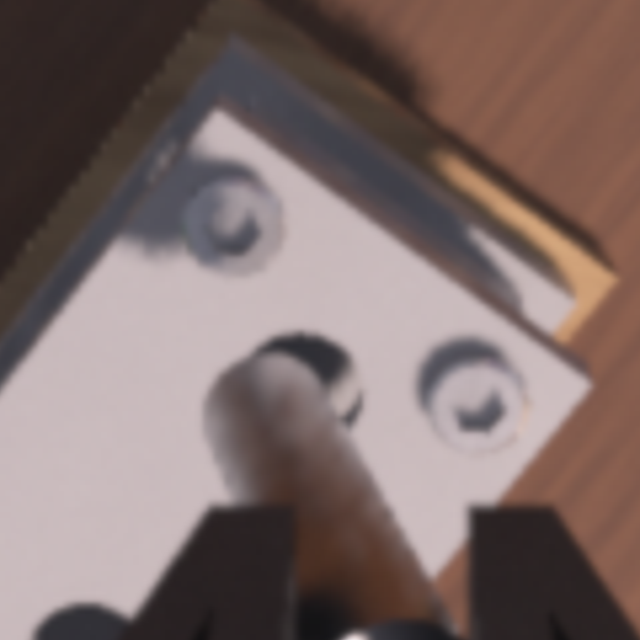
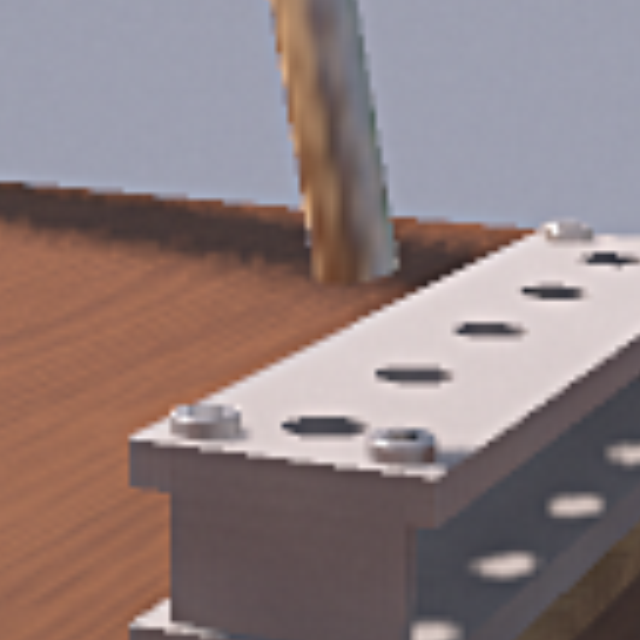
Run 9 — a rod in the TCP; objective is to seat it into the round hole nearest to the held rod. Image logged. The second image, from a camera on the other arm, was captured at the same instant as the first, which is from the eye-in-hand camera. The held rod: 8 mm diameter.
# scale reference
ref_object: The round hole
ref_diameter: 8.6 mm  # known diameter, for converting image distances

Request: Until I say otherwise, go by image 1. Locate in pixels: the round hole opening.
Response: (300, 392)
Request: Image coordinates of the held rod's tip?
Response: (265, 415)
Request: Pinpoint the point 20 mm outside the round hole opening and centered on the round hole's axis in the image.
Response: (292, 495)
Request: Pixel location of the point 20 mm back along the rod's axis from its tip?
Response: (318, 523)
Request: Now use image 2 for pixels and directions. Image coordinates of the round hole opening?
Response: (326, 427)
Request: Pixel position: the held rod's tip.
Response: (357, 271)
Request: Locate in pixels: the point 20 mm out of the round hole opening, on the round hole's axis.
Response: (329, 224)
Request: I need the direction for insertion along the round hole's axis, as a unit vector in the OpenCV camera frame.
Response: [-0.02, 0.96, 0.30]
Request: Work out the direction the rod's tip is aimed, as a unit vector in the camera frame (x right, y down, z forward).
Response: [0.16, 0.92, 0.35]
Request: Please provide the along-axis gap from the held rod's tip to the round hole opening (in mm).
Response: 16.1
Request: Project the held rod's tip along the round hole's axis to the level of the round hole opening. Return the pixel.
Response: (353, 436)
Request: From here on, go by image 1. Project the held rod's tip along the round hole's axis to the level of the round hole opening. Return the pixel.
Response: (273, 338)
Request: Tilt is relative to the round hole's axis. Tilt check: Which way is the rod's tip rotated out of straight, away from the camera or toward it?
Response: The tip is rotated 2° away from the camera.
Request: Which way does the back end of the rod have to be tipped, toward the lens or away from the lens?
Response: Away from the lens
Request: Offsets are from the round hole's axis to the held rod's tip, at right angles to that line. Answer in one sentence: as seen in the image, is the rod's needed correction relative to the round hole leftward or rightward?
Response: Its needed correction is rightward.
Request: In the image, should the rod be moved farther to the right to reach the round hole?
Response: Yes
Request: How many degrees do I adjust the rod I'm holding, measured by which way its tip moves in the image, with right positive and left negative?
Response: 11°
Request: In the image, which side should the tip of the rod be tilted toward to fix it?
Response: Right
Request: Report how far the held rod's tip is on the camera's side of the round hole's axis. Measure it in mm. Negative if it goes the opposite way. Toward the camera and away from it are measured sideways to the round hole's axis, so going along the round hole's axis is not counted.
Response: 3.7
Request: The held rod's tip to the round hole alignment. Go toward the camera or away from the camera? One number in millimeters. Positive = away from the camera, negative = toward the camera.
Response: 3.7
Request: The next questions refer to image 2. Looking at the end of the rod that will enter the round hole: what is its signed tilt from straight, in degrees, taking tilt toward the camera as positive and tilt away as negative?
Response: -3°
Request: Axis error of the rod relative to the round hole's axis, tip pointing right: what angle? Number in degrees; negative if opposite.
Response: 10
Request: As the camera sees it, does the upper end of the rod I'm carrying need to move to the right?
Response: Yes
